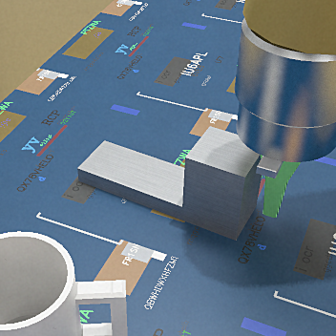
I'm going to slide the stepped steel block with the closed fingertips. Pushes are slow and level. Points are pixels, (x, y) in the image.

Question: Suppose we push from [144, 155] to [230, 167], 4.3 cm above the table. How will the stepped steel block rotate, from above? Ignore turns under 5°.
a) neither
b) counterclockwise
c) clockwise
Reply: a
